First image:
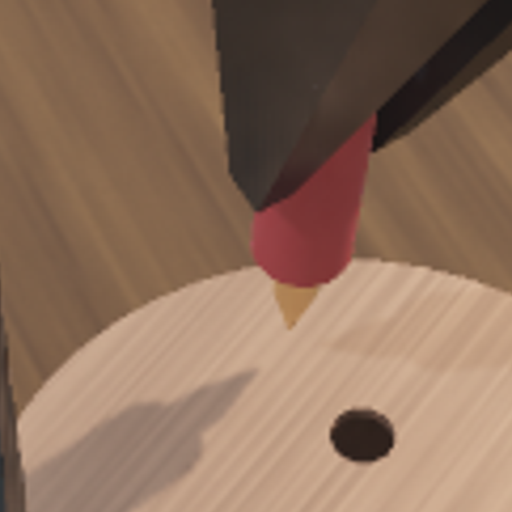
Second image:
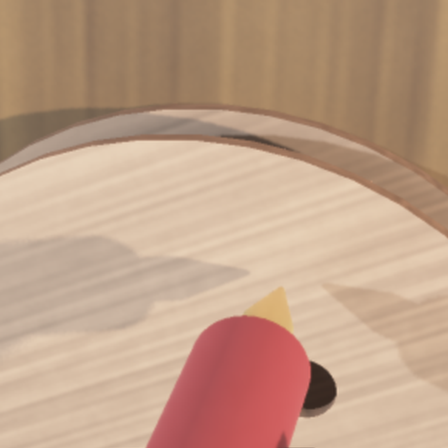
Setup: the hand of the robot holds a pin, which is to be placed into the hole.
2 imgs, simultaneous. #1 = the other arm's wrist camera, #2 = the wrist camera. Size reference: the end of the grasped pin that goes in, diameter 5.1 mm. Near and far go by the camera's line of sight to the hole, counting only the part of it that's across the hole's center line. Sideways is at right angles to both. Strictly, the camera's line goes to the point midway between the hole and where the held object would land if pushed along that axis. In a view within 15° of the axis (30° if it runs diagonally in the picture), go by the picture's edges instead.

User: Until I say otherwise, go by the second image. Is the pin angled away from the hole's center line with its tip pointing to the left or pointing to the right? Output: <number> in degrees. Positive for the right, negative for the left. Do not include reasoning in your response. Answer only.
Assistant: -2

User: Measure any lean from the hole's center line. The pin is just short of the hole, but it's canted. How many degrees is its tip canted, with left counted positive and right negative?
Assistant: +2°

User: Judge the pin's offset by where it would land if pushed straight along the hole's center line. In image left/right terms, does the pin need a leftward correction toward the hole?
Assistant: No

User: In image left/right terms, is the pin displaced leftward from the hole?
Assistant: Yes

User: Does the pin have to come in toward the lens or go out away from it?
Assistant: out

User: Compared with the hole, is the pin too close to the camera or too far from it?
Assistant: Too close

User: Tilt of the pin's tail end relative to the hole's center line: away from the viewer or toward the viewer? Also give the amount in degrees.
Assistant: away, 1 deg
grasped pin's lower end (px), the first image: x=289, y=326
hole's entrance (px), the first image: x=362, y=435
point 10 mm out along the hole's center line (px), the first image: x=368, y=386
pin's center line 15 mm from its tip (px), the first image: x=301, y=247
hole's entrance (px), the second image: x=303, y=388
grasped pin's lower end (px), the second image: x=281, y=289
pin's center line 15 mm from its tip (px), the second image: x=251, y=366
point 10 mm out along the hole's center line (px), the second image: x=283, y=437
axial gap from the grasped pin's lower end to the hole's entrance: 4.6 mm
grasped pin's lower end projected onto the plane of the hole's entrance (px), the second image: x=290, y=270
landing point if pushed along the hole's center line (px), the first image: x=288, y=349

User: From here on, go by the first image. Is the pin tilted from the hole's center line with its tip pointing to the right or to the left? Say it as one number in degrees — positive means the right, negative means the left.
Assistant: -3
